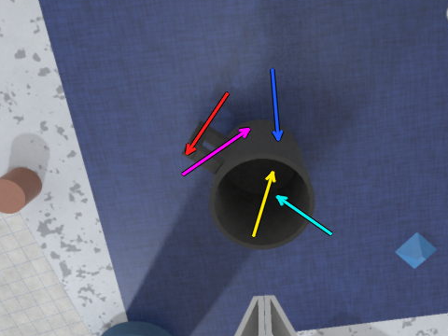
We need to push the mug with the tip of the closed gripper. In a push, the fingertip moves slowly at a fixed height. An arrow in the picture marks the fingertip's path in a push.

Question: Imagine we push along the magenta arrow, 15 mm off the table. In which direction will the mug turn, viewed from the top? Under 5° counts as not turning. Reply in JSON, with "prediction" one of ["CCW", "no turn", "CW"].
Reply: {"prediction": "CW"}
